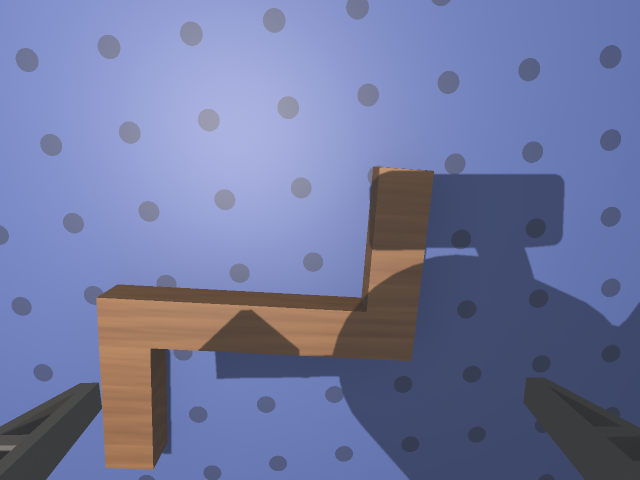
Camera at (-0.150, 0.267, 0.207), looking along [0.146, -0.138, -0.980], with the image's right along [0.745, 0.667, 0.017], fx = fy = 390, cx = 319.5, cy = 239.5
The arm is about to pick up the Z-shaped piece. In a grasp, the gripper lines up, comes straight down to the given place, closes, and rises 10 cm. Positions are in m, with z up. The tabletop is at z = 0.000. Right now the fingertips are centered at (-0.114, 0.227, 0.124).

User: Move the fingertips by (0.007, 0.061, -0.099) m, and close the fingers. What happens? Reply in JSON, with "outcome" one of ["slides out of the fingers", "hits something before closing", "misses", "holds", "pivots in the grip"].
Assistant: {"outcome": "misses"}

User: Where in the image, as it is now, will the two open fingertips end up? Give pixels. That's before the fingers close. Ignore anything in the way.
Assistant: (302, 189) and (517, 189)

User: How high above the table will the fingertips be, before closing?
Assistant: 0.025 m

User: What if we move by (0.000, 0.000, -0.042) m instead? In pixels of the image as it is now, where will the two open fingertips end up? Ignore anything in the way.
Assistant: (166, 322) and (459, 319)

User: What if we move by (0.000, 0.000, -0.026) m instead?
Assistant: (146, 344) and (479, 341)

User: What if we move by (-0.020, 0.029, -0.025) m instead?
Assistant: (150, 231) and (506, 229)
